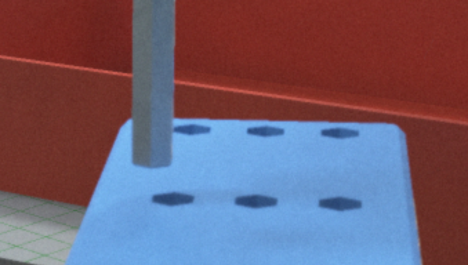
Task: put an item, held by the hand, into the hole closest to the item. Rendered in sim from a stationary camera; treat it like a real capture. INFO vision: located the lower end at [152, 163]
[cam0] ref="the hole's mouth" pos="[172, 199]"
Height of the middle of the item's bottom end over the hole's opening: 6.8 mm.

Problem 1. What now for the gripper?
Move the item 4.0 mm right and 0.9 mm closer to the camera. Then push it straight in.
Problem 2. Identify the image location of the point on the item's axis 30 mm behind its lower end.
[154, 6]
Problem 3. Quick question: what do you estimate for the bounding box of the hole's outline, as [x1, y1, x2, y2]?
[150, 192, 194, 206]
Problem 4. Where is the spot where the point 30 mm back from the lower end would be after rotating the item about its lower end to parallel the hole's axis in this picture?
[152, 6]
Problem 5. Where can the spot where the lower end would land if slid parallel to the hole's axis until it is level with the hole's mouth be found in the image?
[152, 197]
